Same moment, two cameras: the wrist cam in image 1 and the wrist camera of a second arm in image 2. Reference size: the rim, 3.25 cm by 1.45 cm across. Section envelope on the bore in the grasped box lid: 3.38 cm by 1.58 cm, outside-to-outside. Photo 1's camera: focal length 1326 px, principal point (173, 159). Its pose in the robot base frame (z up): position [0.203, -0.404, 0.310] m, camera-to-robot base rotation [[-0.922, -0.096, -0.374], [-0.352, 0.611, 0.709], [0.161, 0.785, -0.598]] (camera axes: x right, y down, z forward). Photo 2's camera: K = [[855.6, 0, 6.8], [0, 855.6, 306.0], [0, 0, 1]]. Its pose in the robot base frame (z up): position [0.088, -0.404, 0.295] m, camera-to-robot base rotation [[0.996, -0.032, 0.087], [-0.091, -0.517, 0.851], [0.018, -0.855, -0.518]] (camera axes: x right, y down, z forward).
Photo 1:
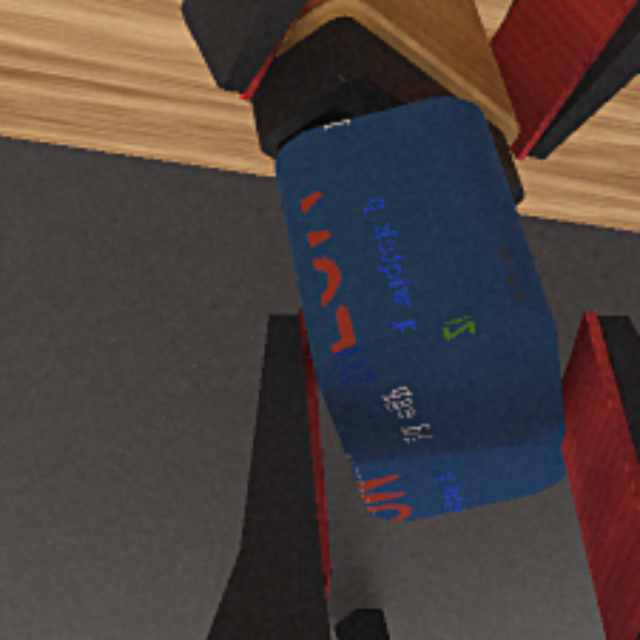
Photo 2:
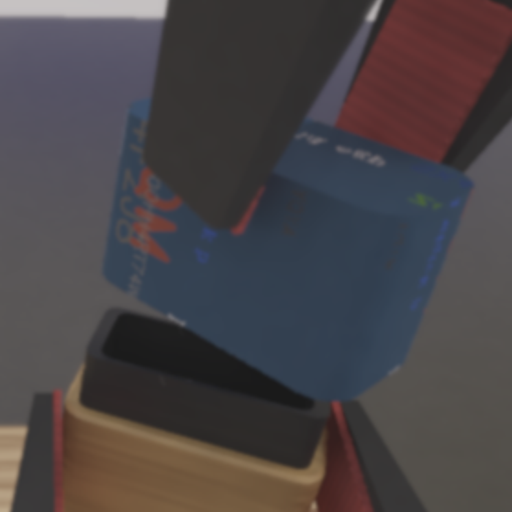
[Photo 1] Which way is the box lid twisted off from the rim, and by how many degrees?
Clockwise, 28°

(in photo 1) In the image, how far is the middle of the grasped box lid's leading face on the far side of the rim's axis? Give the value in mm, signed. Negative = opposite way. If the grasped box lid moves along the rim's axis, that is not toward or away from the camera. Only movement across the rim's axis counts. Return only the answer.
-2

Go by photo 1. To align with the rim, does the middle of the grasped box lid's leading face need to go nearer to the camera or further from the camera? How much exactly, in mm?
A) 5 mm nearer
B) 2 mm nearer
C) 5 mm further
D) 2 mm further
D

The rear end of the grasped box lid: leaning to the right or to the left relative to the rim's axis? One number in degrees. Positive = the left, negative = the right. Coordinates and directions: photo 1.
0

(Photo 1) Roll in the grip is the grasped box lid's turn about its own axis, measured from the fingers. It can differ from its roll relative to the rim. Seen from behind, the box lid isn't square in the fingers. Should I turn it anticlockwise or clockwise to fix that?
clockwise

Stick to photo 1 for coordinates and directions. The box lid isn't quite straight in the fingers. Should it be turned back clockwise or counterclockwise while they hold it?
It should be turned back clockwise, 15 degrees.

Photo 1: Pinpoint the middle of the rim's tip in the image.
(397, 172)

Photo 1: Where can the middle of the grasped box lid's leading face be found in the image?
(398, 225)

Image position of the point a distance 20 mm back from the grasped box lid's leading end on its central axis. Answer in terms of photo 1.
(443, 394)

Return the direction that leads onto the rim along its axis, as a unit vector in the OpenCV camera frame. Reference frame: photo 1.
[-0.11, -0.77, 0.63]

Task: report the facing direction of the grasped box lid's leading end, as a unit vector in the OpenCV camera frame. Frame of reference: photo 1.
[-0.11, -0.77, 0.63]

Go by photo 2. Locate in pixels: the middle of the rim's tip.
(209, 358)

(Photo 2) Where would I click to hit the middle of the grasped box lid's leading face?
(244, 310)

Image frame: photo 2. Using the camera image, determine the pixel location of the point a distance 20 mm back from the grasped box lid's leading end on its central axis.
(282, 169)

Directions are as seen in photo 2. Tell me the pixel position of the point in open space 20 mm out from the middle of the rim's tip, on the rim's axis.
(242, 228)

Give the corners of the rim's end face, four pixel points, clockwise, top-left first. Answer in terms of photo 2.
(109, 304), (333, 361), (329, 421), (82, 354)

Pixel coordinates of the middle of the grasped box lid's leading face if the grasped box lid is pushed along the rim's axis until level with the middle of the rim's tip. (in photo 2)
(230, 363)

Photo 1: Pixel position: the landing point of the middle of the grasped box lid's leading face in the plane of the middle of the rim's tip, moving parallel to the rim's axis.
(381, 162)
